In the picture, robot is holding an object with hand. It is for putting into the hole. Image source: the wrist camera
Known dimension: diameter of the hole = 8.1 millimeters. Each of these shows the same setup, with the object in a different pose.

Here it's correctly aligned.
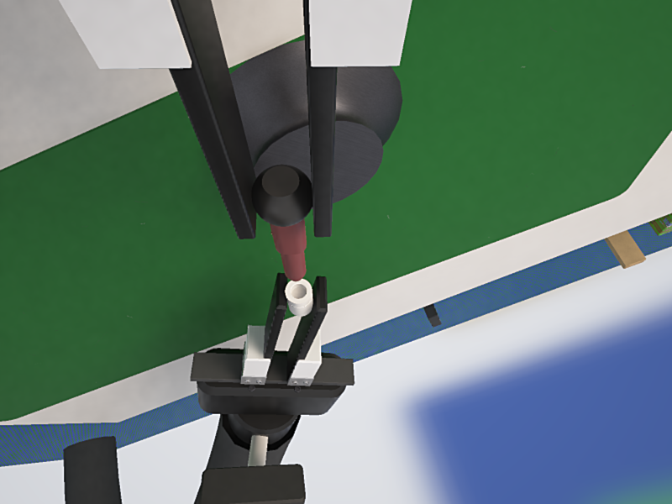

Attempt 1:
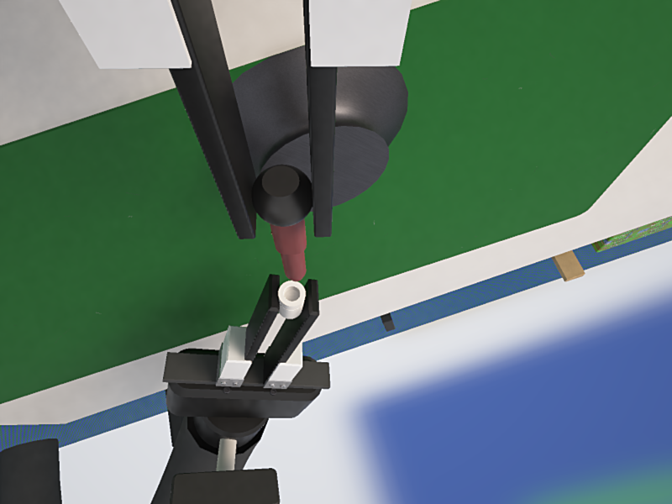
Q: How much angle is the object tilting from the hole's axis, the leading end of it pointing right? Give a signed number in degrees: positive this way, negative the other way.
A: 6.6

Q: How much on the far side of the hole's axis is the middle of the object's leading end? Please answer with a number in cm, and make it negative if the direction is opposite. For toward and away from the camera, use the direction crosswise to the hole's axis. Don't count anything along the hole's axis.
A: 0.19
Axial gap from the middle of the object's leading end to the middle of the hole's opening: 2.12 cm

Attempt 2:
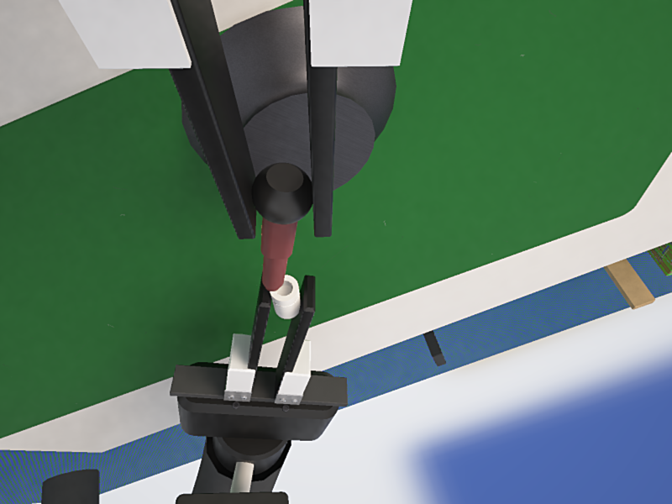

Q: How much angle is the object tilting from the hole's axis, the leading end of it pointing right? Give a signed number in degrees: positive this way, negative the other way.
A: -8.5

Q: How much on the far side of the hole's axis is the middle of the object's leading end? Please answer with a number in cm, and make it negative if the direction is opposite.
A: -0.08
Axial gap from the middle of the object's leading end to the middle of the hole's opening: 0.75 cm
